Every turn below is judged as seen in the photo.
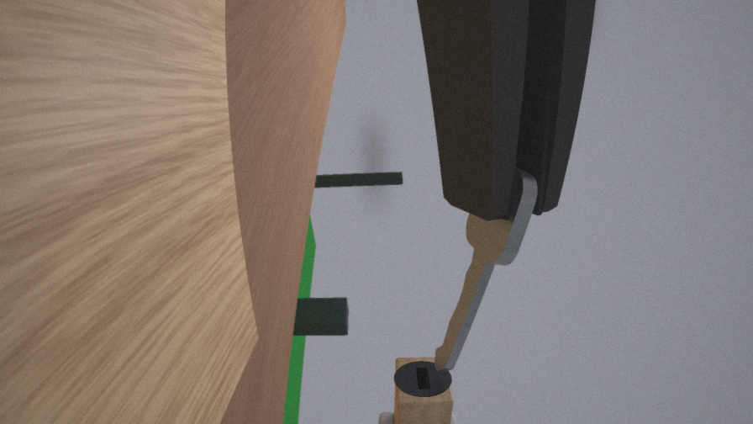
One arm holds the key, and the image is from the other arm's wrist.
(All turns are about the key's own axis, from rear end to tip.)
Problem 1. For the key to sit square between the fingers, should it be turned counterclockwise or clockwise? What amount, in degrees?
Counterclockwise, 15°
